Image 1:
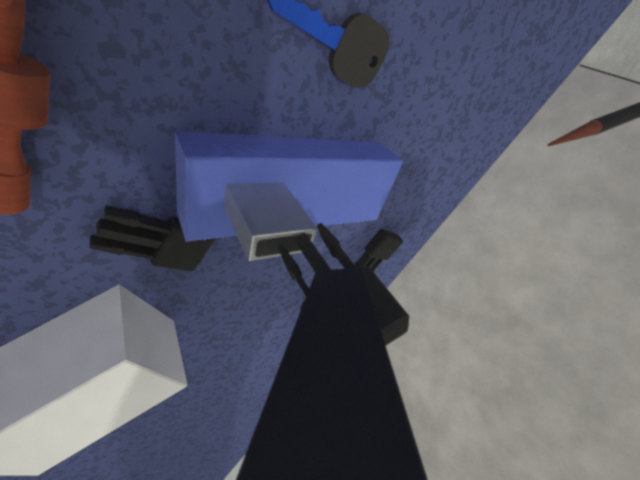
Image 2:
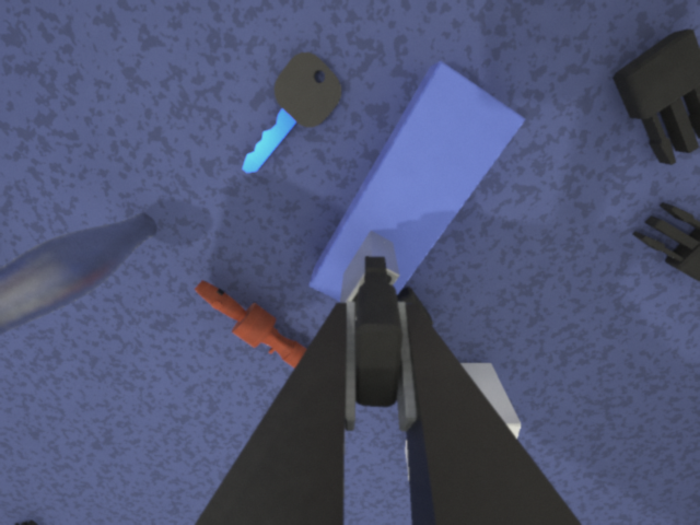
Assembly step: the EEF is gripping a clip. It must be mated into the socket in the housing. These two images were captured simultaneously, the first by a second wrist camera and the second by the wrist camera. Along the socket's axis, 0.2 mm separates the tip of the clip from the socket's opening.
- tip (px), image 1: (301, 240)
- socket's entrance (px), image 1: (284, 245)
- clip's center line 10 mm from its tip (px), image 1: (316, 262)
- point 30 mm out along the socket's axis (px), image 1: (333, 327)
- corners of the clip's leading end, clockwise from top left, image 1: (276, 246), (321, 222), (325, 234), (282, 257)
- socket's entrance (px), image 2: (368, 294)
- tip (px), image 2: (374, 279)
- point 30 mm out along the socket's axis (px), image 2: (370, 362)
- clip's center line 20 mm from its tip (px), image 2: (375, 317)
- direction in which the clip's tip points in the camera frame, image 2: [0.05, -0.42, 0.91]
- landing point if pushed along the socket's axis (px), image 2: (374, 279)
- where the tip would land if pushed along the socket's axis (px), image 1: (301, 239)
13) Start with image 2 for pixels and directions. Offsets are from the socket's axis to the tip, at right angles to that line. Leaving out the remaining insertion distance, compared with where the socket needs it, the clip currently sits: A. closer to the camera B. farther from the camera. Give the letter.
A
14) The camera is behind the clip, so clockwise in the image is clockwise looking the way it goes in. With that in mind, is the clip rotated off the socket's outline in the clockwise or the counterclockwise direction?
It's rotated off in the counterclockwise direction.
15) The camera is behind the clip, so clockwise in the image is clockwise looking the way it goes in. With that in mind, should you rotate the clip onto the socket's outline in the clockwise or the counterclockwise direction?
Rotate it in the clockwise direction.
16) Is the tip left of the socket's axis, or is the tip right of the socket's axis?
right
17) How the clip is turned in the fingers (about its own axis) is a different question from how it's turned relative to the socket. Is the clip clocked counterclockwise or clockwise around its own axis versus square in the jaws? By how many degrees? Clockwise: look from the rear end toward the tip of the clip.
0.0 degrees
